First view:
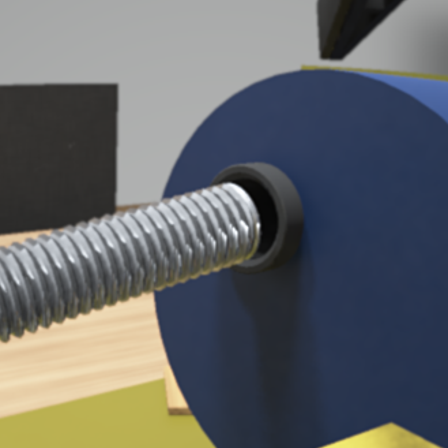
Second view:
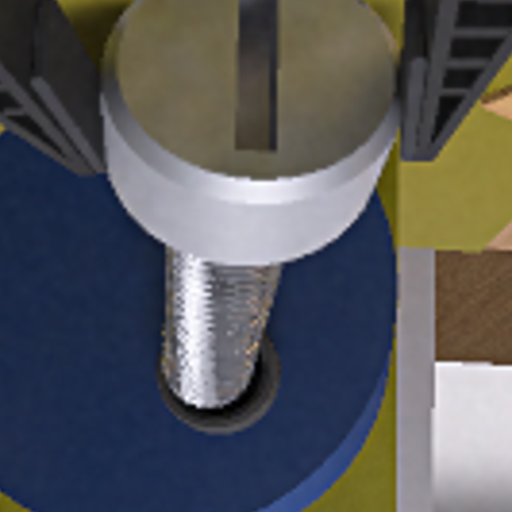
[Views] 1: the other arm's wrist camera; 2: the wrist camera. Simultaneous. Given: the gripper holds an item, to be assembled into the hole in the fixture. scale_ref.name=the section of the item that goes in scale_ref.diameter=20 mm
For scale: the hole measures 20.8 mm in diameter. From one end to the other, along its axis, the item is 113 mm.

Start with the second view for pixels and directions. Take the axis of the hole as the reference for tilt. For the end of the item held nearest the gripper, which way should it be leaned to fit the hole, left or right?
left

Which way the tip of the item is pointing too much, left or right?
It points too much to the left.

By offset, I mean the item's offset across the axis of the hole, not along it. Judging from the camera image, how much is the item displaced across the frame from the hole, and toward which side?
1.3 mm toward the left

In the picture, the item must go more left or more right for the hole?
More right

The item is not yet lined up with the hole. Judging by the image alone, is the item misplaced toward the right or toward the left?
Toward the left

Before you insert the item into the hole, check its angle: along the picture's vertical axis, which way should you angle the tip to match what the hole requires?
Up

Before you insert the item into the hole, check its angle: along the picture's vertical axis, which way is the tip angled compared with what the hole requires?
Down

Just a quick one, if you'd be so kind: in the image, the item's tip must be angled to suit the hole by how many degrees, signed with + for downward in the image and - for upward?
-9.0°
